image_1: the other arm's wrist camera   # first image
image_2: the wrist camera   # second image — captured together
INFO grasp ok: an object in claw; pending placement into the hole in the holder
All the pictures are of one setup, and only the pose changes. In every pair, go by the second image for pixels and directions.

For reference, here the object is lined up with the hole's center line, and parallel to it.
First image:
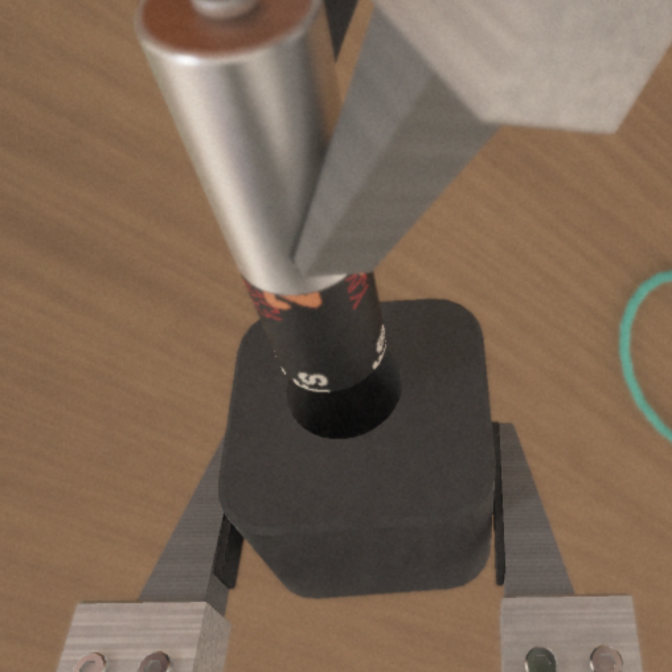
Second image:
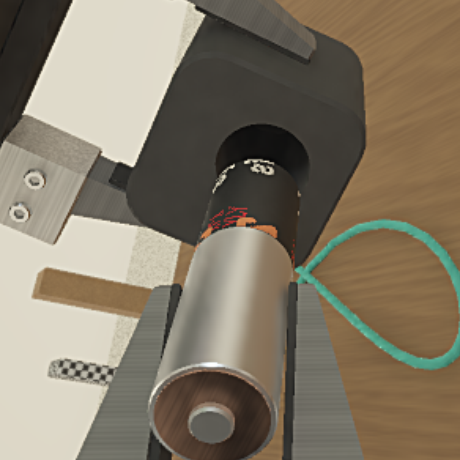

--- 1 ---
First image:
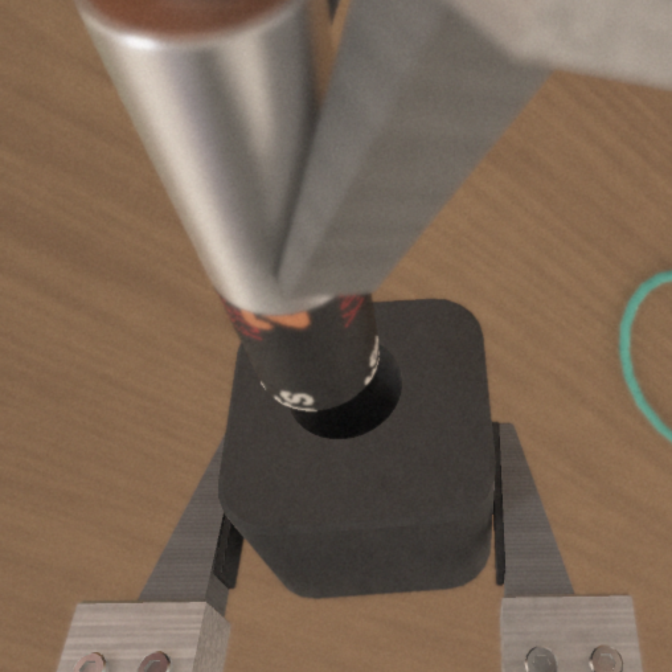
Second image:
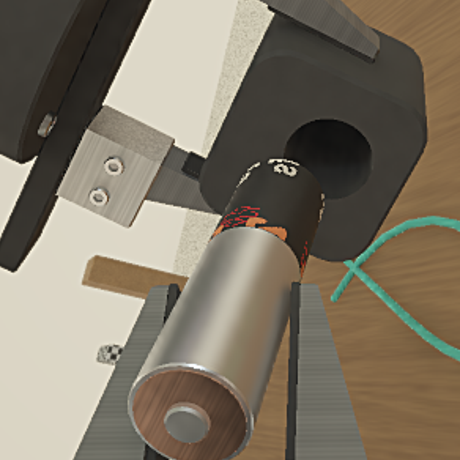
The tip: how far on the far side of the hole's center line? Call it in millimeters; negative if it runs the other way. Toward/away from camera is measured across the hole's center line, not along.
-1.5
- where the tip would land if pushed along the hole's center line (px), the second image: (295, 145)
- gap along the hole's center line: 19.8 mm

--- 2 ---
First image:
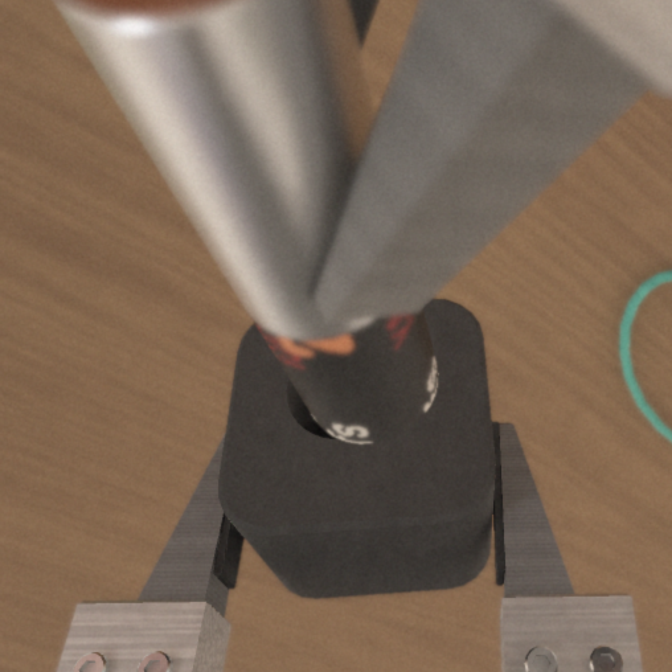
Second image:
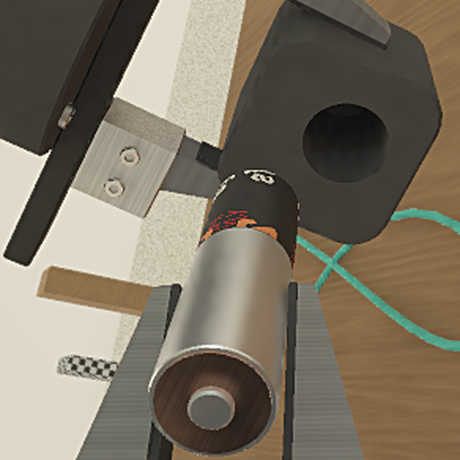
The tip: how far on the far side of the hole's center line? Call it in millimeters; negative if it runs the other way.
2.2
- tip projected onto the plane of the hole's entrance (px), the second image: (268, 147)
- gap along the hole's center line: 23.9 mm
